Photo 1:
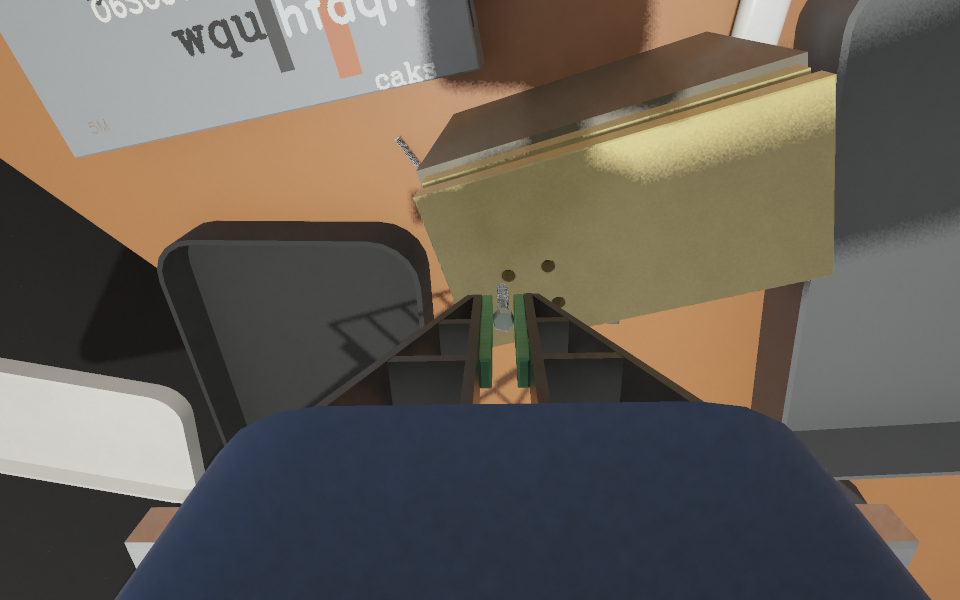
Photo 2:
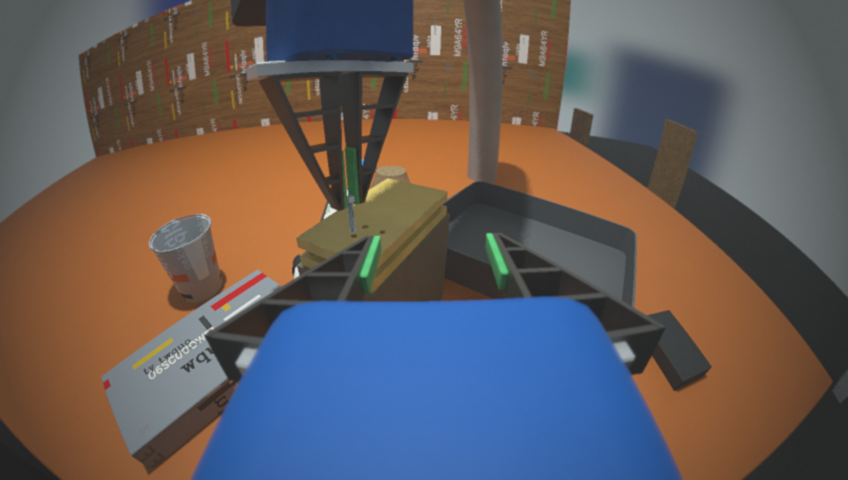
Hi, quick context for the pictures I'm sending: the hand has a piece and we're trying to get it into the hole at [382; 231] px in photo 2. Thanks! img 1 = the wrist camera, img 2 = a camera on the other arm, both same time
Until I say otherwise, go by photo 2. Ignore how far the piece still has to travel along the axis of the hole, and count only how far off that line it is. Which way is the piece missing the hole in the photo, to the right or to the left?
It's missing it to the left.
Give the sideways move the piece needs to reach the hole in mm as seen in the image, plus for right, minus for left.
+16.2 mm
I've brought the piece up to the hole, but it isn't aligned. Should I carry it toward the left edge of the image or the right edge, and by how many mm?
The right edge, 16.2 mm
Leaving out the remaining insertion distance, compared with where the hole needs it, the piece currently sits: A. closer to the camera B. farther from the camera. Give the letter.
A
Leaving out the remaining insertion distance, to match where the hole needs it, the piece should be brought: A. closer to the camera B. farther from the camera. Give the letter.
B
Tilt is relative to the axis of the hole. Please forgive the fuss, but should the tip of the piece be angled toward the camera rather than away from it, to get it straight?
No
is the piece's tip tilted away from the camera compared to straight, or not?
no
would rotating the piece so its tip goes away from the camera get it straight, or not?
yes
